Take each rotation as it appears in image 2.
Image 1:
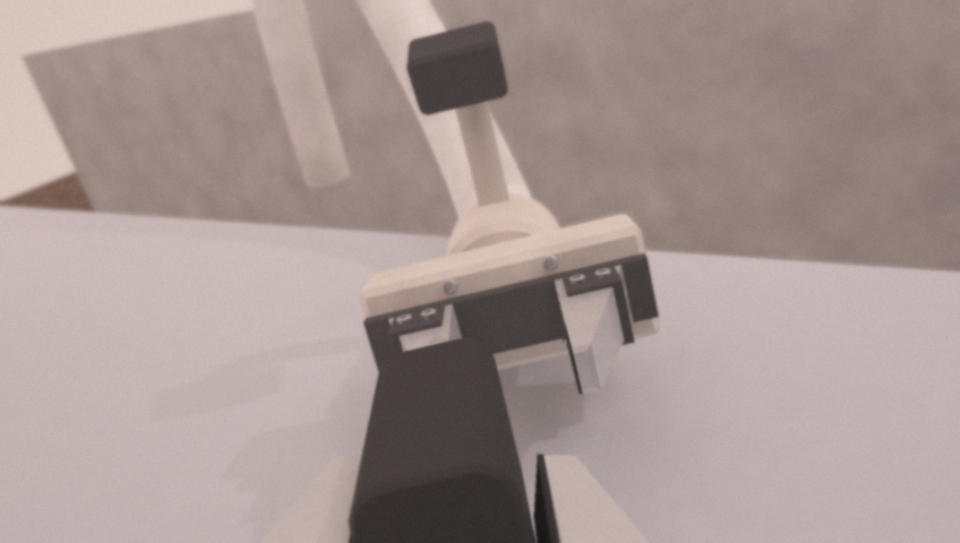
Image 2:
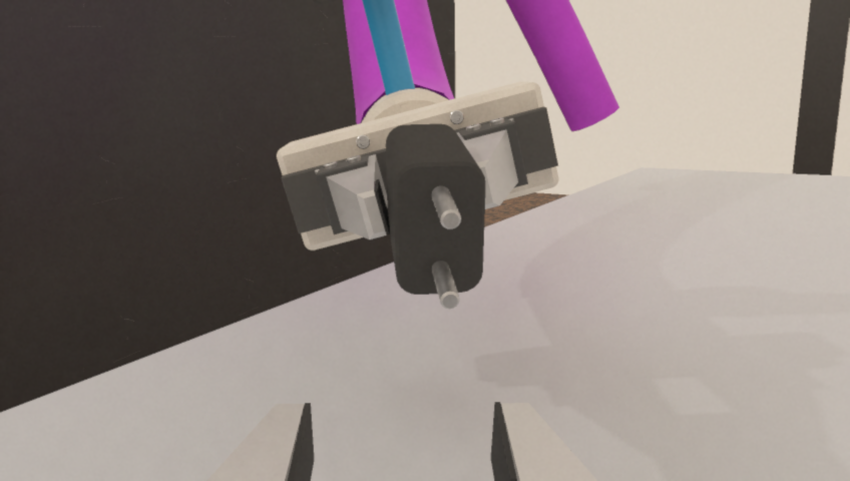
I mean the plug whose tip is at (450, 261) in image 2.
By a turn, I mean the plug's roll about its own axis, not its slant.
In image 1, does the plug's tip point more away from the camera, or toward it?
away

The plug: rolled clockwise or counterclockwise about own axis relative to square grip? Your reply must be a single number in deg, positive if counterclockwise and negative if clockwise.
-14
